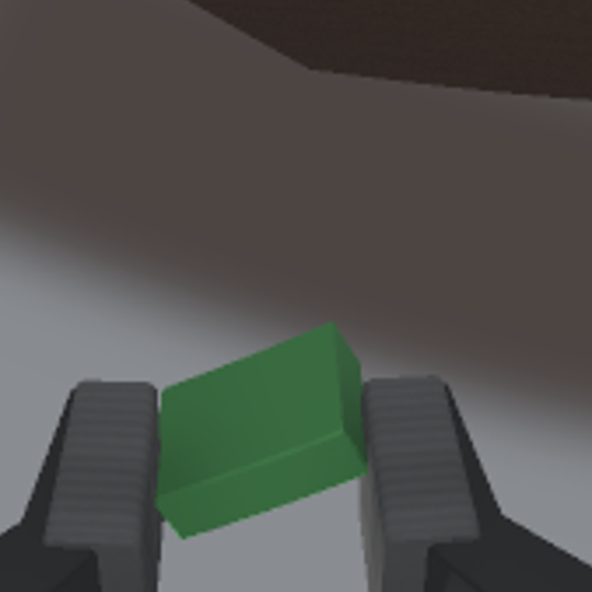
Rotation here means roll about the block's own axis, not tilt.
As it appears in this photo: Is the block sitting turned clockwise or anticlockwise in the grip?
anticlockwise

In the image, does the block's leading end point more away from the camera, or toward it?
away
